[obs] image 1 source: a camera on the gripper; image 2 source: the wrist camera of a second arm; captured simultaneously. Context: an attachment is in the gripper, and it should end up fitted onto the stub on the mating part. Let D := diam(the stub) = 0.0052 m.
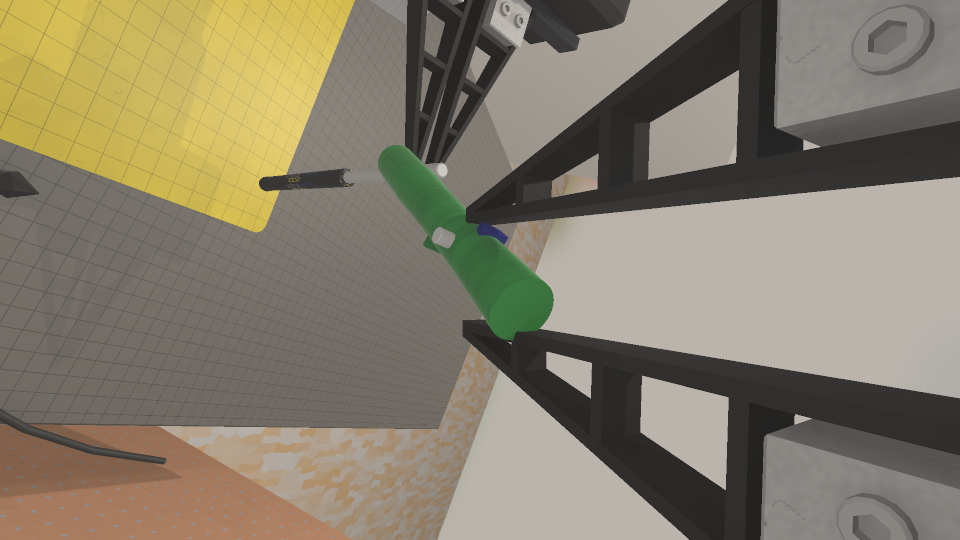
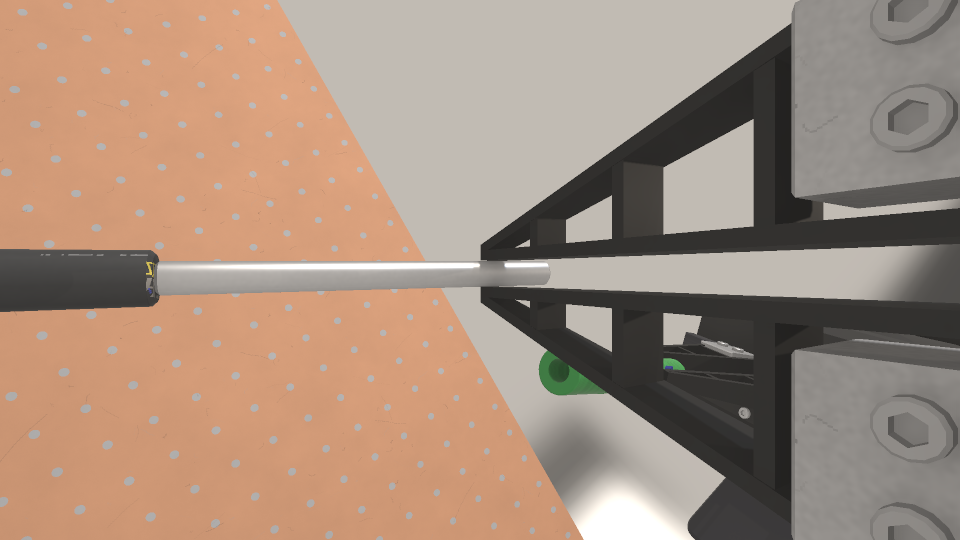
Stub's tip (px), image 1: (442, 170)
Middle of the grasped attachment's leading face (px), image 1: (396, 163)
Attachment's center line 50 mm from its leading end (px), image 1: (451, 228)
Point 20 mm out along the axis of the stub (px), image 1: (481, 167)
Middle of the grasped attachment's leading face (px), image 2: (558, 370)
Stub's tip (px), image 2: (544, 272)
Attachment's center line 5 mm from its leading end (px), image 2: (568, 370)
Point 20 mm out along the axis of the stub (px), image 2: (616, 271)
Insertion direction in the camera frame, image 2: [-0.90, 0.01, -0.44]
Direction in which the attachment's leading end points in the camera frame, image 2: [-0.61, -0.18, -0.77]
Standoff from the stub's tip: 8.0 mm
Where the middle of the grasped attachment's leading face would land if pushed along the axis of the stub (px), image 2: (529, 374)
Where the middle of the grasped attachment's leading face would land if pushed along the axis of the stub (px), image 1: (382, 164)

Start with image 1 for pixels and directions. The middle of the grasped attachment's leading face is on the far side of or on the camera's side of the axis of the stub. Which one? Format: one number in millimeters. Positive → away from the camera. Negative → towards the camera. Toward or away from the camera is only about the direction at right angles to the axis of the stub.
-23.7

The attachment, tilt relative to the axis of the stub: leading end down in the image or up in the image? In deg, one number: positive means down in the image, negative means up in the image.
-17.8

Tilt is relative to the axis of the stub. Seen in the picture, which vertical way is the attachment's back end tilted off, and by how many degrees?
Down, 17.8°

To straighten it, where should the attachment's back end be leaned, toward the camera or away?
It should be leaned away from the camera.

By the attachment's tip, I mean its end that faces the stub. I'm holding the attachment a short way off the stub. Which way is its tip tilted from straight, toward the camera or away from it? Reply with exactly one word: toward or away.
away

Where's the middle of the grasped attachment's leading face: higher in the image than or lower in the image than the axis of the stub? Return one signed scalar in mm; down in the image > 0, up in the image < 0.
-3.4

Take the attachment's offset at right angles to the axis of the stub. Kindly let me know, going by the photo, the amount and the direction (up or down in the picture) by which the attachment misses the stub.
Up, 3.4 mm
